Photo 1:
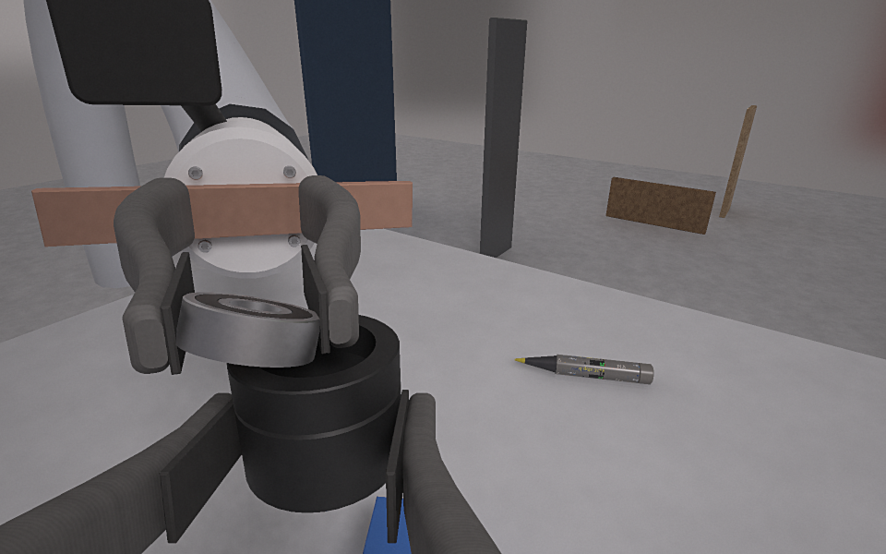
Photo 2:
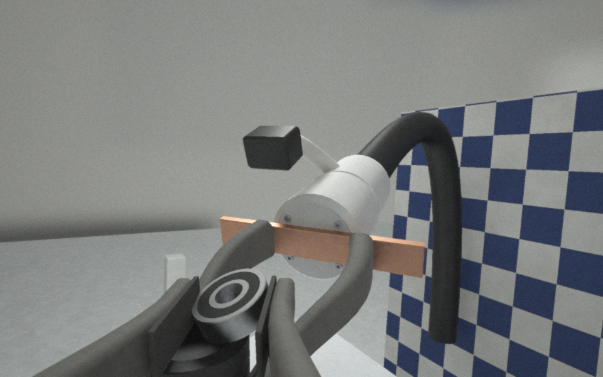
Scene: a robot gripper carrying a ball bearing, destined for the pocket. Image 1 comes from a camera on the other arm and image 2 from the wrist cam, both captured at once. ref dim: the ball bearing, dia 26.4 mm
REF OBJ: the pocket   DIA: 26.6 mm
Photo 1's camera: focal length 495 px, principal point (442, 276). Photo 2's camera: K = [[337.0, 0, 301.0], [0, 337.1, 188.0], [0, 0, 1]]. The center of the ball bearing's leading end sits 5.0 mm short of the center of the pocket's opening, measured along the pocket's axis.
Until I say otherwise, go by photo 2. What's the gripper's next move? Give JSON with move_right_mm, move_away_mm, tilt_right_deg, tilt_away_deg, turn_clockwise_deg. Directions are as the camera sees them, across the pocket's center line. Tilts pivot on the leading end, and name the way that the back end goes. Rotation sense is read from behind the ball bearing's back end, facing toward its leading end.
{"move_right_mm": -14.9, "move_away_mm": -1.7, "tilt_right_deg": 21, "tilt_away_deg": 7, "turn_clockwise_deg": 0}
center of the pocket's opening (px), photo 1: (316, 345)
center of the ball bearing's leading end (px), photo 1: (247, 348)
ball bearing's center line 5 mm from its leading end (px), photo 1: (252, 323)
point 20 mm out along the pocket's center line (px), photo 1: (307, 260)
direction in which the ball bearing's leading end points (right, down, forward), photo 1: [-0.21, 0.98, 0.03]
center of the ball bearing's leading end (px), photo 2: (237, 312)
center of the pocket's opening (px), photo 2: (193, 334)
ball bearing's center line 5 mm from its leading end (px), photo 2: (232, 301)
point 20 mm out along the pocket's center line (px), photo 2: (191, 277)
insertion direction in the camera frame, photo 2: [-0.02, 0.99, 0.16]
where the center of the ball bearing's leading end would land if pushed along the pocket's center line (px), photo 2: (238, 325)
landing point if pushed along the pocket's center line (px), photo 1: (250, 370)

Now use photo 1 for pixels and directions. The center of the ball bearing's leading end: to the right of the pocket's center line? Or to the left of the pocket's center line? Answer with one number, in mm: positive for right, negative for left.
-13.7

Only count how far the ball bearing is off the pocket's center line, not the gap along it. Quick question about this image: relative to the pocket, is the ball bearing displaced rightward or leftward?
It's displaced leftward.

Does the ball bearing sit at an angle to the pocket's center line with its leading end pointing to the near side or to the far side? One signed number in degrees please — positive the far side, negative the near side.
-13

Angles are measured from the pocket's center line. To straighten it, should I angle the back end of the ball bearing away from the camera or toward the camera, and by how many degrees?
Toward the camera, 13 degrees
